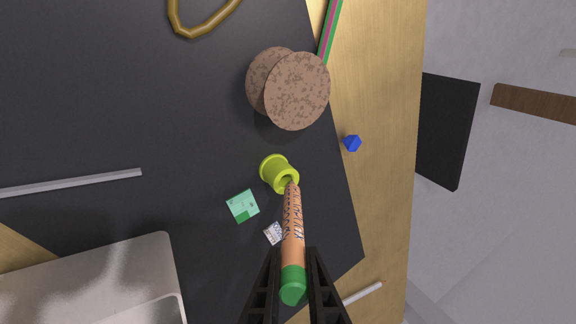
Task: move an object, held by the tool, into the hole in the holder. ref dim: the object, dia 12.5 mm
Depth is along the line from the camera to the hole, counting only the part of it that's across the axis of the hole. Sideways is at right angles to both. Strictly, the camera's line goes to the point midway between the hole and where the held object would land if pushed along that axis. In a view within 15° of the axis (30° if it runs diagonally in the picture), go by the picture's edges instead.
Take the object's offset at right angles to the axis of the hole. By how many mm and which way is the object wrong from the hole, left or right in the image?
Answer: 4.2 mm right
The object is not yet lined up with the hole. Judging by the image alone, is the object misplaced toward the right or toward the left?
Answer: Toward the right
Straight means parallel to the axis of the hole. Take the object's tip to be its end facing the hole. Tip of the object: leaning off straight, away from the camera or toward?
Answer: Away
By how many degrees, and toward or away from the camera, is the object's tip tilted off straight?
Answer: 27.2 degrees, away from the camera.
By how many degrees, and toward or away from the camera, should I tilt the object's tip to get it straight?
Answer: 27.2 degrees, toward the camera.
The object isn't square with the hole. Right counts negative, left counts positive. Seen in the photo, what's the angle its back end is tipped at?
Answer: 16.3°
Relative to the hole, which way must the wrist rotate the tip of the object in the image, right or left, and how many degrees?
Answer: Left, 16.3 degrees
